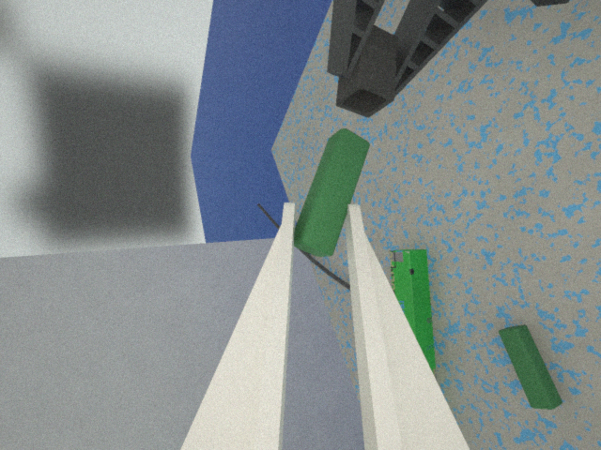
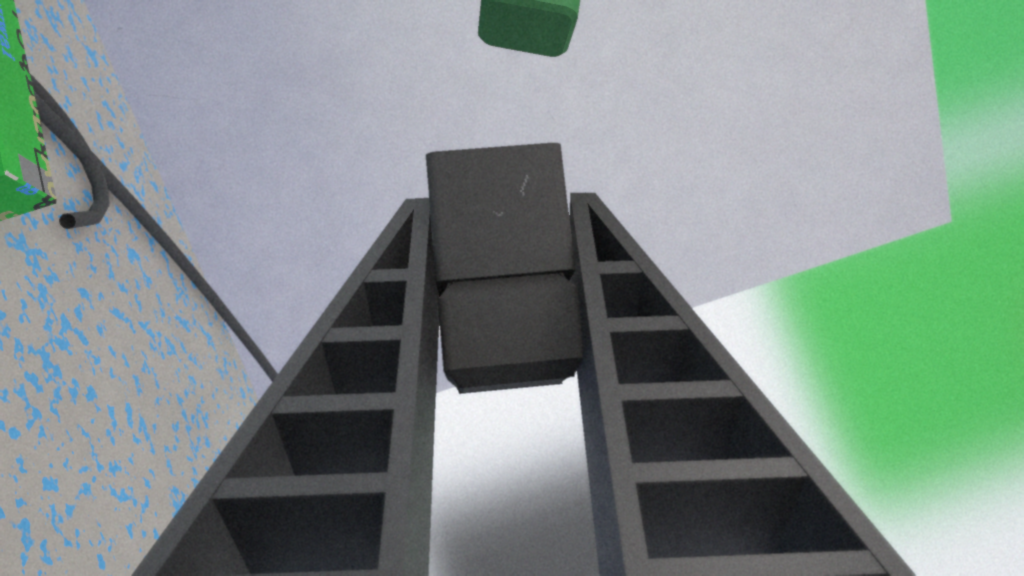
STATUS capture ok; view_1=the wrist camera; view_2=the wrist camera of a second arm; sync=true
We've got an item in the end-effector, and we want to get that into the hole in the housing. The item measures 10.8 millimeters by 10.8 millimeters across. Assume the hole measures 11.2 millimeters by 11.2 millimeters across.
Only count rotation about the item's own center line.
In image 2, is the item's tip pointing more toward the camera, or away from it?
Toward
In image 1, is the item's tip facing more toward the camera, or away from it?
Away
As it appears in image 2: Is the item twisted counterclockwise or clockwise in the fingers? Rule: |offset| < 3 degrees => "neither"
Counterclockwise
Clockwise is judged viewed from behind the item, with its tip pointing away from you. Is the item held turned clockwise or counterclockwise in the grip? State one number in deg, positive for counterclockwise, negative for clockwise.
-24
